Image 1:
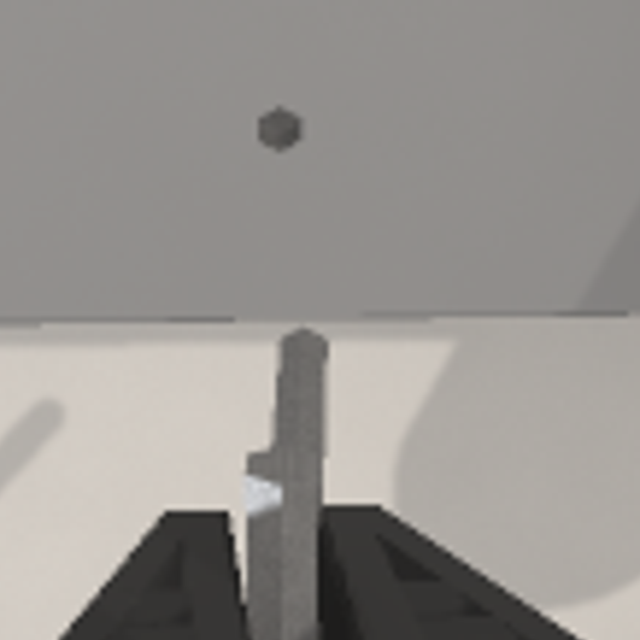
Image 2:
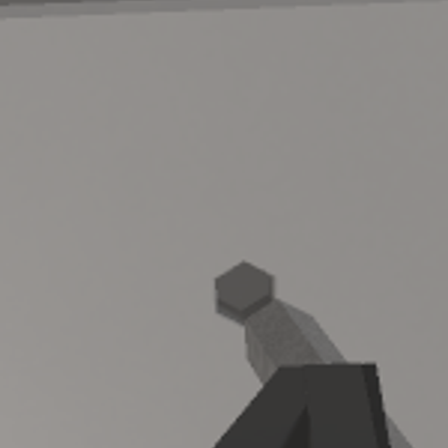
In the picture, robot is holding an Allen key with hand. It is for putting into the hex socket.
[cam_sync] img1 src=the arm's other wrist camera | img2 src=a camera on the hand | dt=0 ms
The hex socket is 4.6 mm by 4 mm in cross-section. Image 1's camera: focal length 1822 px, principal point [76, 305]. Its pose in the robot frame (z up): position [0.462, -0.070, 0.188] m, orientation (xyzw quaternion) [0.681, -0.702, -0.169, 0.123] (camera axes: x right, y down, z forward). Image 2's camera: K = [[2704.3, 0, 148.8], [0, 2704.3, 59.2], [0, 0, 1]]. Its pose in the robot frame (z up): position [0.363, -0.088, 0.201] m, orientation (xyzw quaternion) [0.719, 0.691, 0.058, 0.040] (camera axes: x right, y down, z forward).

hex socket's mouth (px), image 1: [280, 130]
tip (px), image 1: [304, 349]
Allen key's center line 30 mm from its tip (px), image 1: [292, 550]
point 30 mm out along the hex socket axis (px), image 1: [296, 246]
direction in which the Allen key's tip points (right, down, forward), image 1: [0.14, -0.41, 0.90]
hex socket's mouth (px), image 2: [245, 294]
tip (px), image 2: [278, 335]
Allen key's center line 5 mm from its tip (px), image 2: [292, 356]
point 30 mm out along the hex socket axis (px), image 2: [277, 410]
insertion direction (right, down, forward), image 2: [-0.03, -0.14, 0.99]
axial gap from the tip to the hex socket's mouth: 3.68 cm
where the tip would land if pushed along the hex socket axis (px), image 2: [238, 207]
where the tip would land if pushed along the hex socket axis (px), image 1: [282, 189]
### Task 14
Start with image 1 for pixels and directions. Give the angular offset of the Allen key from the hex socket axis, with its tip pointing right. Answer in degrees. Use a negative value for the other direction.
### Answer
5
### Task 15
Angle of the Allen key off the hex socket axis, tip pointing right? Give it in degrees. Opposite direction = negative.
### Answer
5
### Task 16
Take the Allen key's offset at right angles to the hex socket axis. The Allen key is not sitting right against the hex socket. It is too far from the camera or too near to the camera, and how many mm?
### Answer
Too far from the camera, by 6.1 mm.
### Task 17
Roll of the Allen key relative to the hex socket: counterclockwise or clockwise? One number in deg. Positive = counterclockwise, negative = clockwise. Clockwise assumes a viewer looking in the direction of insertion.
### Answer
0
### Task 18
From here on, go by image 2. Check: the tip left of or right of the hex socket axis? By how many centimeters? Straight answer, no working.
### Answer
left, 0.05 cm
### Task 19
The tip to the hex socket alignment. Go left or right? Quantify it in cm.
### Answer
right, 0.05 cm
